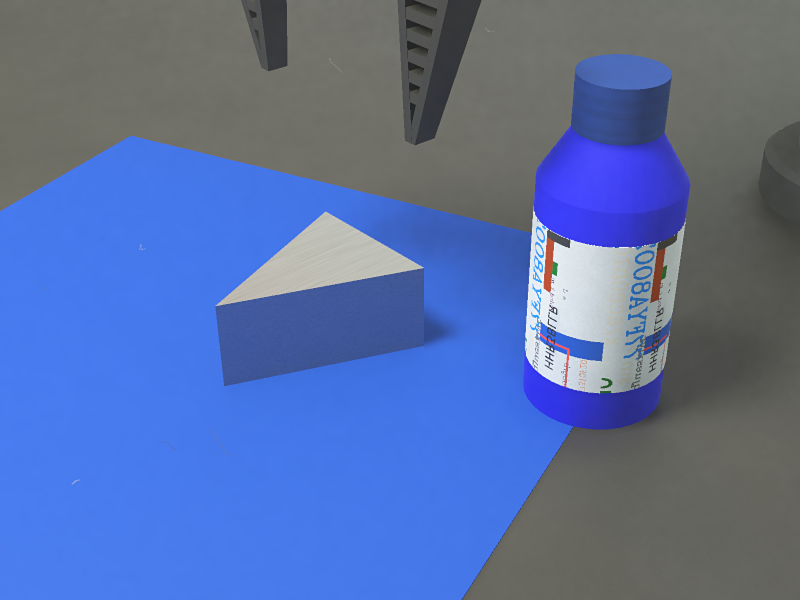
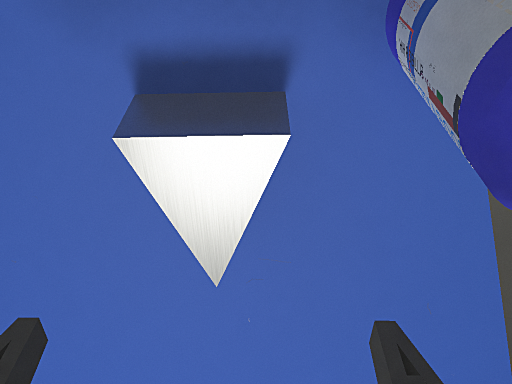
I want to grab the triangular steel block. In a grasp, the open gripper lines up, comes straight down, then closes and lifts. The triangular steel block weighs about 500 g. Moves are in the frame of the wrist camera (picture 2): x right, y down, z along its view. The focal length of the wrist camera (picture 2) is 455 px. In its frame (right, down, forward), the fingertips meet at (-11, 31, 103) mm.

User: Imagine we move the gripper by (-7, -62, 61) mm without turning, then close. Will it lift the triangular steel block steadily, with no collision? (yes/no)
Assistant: yes

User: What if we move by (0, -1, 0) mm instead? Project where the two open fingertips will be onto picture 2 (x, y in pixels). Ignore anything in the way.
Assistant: (43, 323) and (371, 326)
